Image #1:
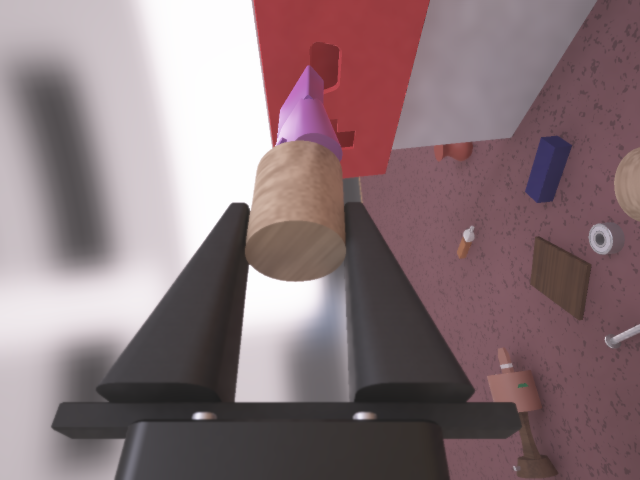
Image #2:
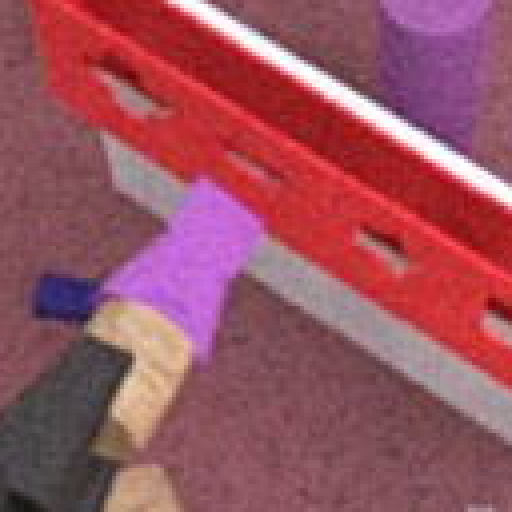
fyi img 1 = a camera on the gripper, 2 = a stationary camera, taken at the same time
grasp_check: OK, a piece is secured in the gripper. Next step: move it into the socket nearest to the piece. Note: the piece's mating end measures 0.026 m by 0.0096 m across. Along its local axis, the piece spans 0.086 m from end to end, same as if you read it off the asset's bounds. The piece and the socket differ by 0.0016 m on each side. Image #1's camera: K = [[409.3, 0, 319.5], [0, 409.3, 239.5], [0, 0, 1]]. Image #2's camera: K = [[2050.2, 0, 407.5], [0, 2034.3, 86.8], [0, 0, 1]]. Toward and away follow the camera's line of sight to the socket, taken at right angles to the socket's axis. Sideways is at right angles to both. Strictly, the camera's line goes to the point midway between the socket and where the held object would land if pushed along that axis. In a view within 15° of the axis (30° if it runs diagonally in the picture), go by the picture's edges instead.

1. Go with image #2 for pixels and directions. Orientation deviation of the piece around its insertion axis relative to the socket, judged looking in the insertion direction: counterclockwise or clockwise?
clockwise

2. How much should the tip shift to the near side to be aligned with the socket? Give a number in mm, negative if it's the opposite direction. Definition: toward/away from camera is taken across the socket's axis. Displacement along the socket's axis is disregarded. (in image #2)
-14.5

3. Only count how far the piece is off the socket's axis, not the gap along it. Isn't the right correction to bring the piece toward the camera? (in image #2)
No

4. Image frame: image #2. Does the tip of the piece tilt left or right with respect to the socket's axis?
left

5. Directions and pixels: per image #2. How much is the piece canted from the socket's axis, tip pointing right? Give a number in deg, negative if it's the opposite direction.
-7

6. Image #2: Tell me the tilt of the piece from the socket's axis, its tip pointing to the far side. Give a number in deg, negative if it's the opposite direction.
11
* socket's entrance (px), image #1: (325, 70)
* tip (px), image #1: (302, 92)
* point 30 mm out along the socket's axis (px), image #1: (335, 117)
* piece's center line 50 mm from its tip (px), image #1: (299, 171)
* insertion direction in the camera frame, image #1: [-0.14, -0.88, 0.45]
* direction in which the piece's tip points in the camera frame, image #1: [0.00, -0.79, 0.62]
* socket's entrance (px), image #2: (251, 167)
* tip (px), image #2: (226, 204)
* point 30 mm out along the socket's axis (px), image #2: (193, 235)
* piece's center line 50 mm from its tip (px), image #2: (150, 328)
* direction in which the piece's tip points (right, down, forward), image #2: [0.40, -0.70, 0.60]
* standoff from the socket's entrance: 20.5 mm
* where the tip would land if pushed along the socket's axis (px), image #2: (266, 157)
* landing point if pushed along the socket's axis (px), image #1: (297, 60)

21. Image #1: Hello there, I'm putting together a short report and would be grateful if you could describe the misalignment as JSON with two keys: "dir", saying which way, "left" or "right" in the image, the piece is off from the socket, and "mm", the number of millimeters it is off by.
{"dir": "left", "mm": 11.9}
